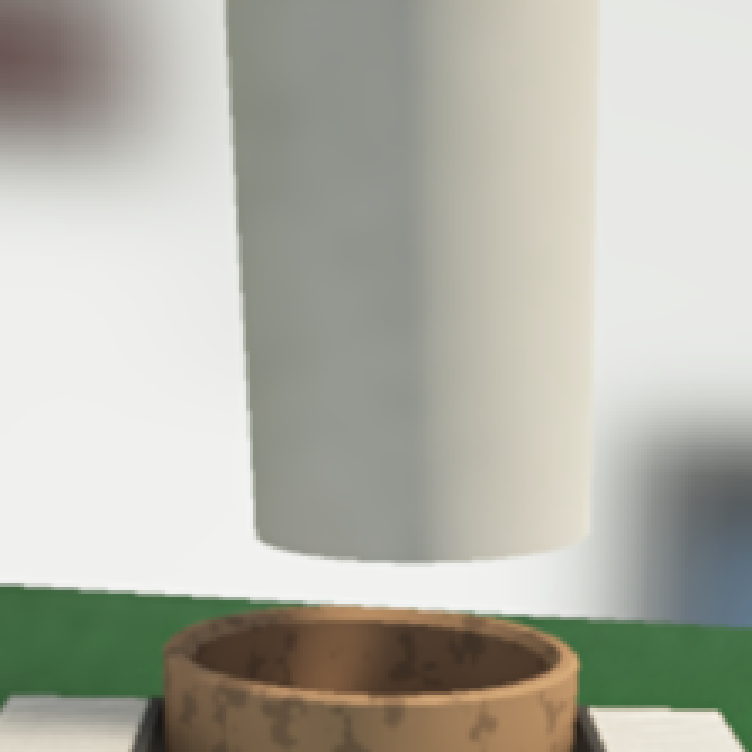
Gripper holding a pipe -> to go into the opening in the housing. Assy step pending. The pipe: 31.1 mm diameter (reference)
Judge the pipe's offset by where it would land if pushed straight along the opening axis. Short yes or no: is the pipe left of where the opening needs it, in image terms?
No
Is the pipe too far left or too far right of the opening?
right
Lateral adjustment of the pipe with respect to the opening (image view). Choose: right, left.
Left
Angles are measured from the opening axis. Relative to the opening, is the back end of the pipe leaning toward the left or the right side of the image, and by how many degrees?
Toward the left side, 3 degrees
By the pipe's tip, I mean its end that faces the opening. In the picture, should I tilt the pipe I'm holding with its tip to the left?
Yes
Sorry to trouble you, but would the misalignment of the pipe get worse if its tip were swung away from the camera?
Yes
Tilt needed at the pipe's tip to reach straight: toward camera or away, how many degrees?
Toward, 2°
